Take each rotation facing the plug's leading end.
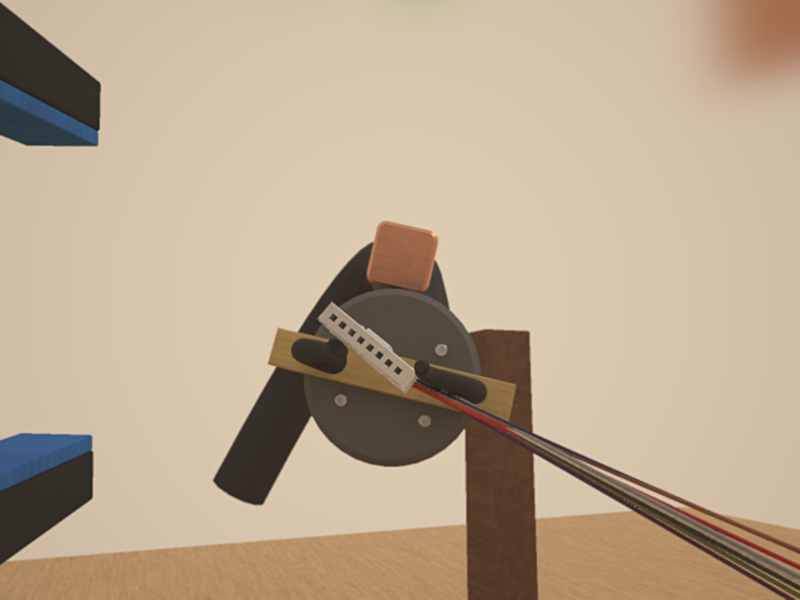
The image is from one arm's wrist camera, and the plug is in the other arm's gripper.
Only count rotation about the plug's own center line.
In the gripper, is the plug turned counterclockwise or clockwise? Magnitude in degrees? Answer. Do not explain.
clockwise, 26 degrees
